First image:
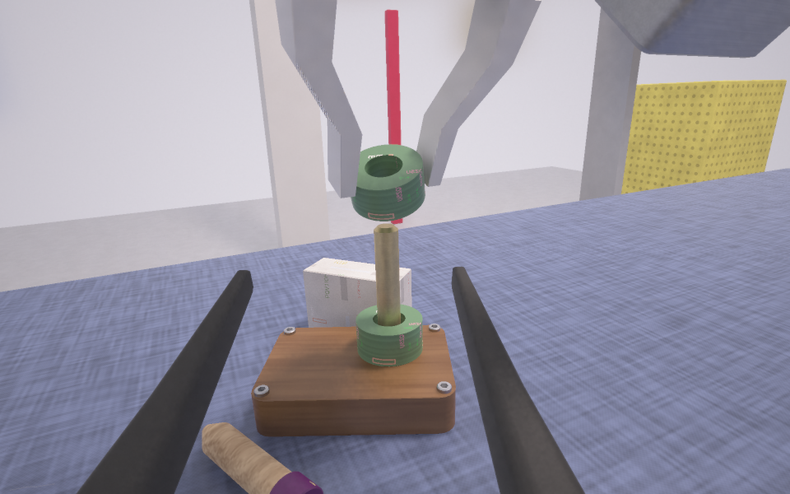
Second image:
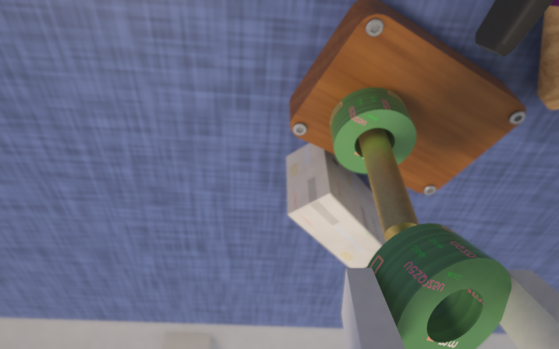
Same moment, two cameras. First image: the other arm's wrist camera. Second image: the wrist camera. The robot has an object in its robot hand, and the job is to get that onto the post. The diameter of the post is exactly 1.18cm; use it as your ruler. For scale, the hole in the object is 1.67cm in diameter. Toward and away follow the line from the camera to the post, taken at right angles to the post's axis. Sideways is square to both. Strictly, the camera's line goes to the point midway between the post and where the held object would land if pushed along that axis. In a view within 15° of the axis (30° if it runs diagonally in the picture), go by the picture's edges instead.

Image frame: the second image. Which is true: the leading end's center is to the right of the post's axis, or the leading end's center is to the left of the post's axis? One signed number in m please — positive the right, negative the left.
-0.001

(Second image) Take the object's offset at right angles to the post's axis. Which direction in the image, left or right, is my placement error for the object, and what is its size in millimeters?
Left, 1 mm

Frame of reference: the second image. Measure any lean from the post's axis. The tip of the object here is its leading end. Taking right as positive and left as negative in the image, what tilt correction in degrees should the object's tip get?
24°

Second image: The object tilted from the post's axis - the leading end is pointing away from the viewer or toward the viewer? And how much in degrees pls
away, 13 deg

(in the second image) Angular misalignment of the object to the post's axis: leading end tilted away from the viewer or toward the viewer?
away
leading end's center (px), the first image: (388, 197)
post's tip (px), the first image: (385, 225)
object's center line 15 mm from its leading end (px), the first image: (384, 170)
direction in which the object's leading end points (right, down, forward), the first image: [0.11, 0.70, 0.70]
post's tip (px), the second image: (403, 238)
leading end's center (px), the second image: (412, 274)
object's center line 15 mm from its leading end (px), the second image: (448, 309)
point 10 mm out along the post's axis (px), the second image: (412, 265)
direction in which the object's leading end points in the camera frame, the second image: [-0.29, -0.36, 0.89]
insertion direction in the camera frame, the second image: [0.00, -0.68, 0.73]
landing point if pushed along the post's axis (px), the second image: (401, 236)
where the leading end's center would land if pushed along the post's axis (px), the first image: (389, 225)

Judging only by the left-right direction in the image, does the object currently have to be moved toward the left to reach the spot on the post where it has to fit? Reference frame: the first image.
Yes

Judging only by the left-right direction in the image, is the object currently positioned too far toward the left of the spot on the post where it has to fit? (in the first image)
No
